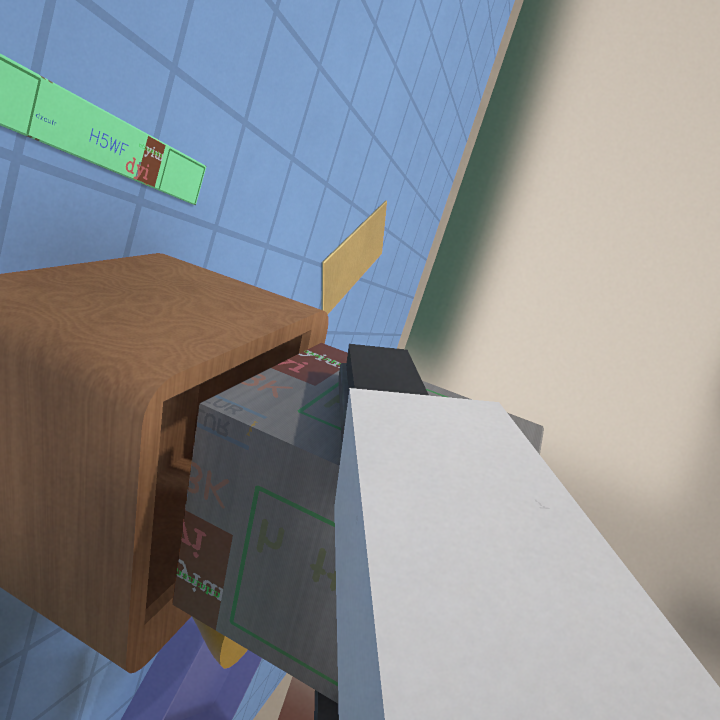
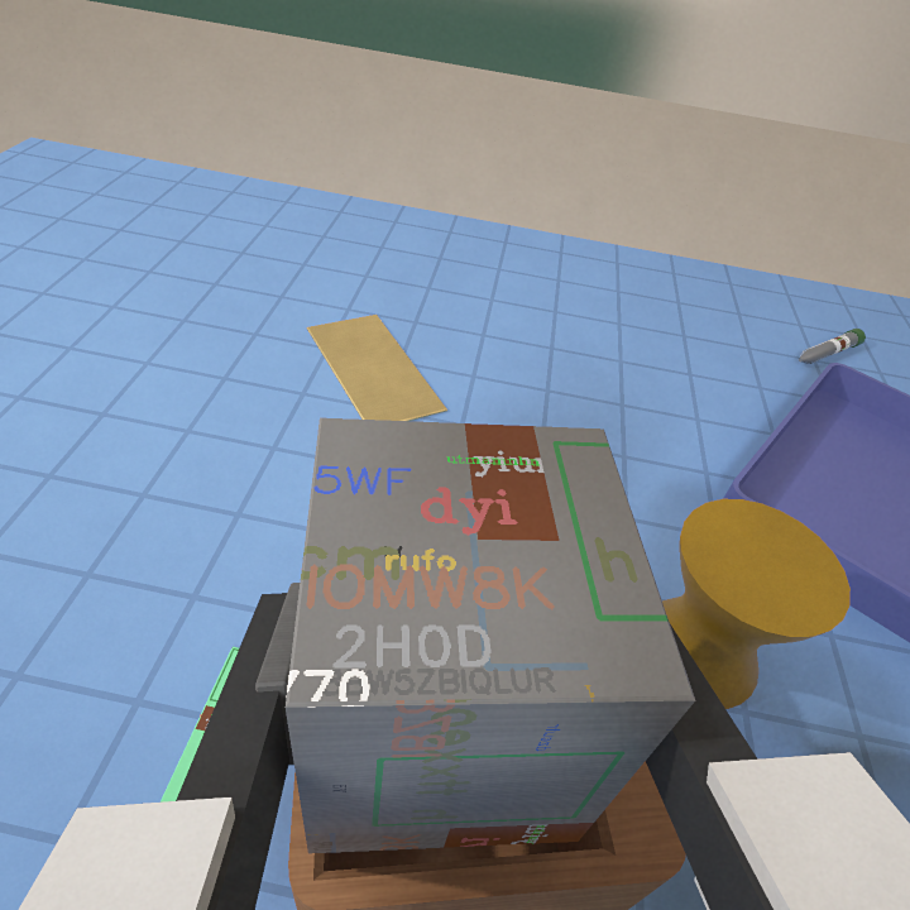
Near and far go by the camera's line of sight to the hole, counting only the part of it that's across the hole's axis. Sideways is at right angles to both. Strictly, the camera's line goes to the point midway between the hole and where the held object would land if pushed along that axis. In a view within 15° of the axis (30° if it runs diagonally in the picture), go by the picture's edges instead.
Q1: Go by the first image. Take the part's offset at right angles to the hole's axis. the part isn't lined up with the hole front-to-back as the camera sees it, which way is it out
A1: forward, toward the camera

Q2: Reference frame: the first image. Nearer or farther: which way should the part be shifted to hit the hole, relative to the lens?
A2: Farther

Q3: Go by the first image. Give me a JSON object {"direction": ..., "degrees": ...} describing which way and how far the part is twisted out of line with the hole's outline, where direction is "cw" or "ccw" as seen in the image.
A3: {"direction": "cw", "degrees": 1.7}

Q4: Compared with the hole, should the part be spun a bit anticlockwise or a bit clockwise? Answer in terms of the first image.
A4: anticlockwise

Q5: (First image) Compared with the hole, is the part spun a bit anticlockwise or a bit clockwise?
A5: clockwise

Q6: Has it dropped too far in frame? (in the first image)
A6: No

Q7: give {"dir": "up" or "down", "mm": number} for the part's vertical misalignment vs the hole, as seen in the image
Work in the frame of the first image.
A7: {"dir": "up", "mm": 2.4}
